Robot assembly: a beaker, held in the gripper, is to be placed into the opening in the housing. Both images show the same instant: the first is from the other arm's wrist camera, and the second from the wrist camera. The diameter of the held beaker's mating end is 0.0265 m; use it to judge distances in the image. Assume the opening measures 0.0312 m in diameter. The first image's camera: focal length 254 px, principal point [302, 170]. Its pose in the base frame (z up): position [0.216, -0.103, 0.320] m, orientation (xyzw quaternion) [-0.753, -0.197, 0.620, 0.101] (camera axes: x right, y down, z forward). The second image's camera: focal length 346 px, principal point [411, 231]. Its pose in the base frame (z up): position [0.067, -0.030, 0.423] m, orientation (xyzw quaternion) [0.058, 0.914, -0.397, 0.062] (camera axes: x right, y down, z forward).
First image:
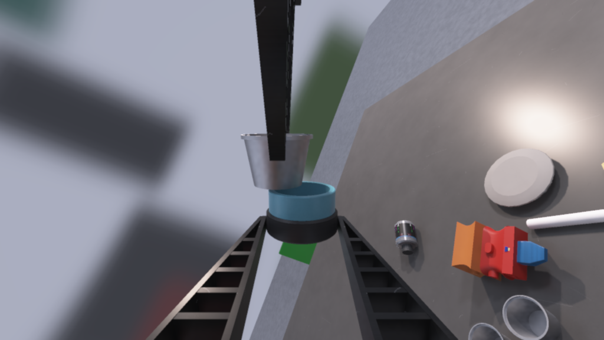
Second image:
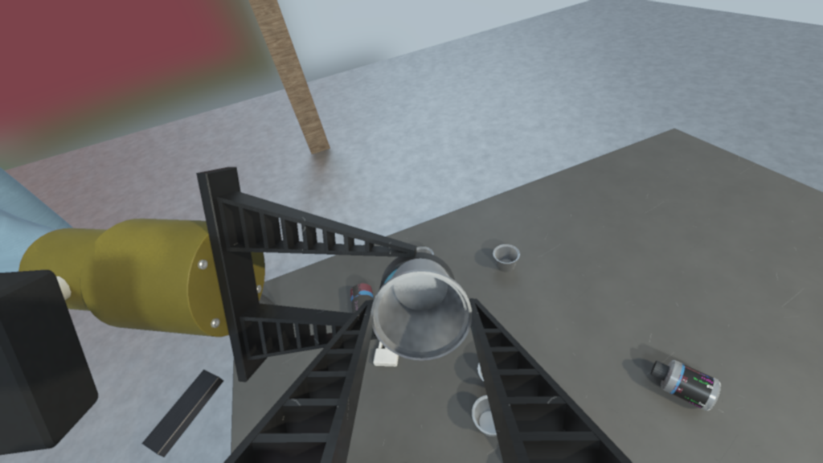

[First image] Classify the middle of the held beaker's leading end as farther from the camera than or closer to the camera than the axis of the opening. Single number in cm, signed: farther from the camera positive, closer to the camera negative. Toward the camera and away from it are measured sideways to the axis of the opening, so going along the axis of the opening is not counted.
0.19
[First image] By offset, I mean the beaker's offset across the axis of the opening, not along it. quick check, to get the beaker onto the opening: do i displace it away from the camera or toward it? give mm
toward the camera, 1.9 mm
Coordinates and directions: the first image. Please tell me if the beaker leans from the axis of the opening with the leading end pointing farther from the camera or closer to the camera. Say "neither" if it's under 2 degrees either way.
neither
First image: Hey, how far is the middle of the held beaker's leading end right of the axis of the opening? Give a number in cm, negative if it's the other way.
-1.33
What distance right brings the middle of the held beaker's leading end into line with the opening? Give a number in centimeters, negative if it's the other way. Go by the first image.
1.33
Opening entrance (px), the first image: [301, 188]
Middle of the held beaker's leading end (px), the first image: [278, 183]
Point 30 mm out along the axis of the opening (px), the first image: [301, 133]
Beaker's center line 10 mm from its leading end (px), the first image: [277, 166]
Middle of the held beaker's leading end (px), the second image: [420, 285]
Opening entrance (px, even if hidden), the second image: [418, 308]
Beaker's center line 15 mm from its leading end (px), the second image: [421, 301]
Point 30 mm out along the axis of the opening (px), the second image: [418, 348]
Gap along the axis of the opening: 0.22 cm
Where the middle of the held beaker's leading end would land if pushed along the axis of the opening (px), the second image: [420, 283]
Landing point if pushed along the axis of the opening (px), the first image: [278, 187]
